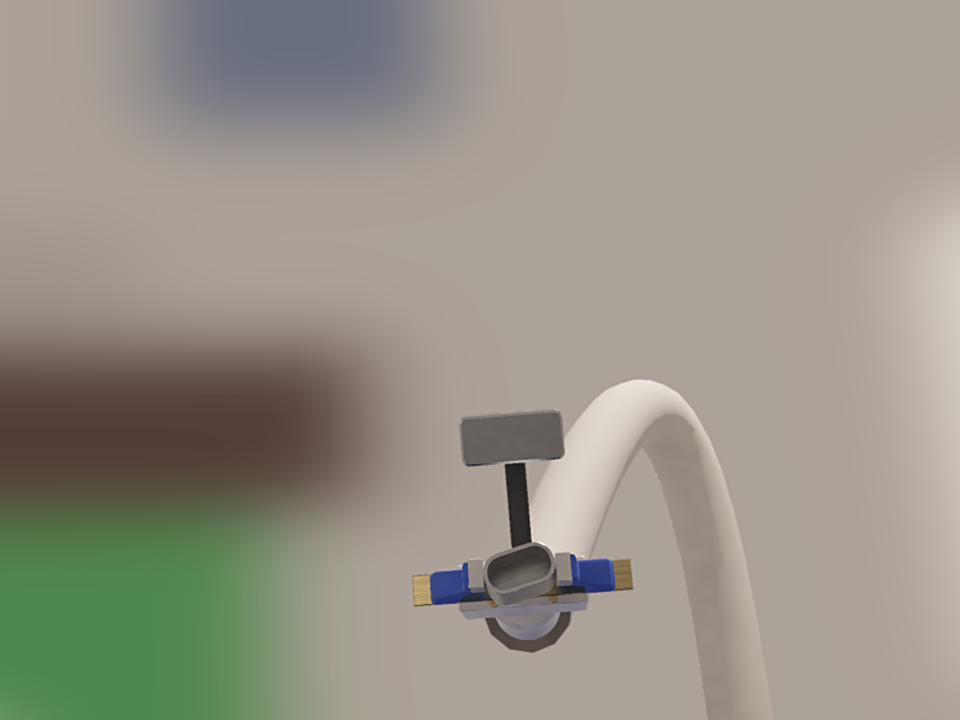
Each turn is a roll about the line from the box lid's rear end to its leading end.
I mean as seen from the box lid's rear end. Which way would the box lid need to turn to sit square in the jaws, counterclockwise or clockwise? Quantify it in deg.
Counterclockwise, 14°
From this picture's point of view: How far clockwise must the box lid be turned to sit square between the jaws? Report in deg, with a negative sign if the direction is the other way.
14
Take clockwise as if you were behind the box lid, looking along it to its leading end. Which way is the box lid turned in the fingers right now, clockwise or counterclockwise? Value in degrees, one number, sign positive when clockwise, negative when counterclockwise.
14
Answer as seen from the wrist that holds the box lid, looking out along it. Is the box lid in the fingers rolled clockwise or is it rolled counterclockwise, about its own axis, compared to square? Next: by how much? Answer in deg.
Clockwise, 14°
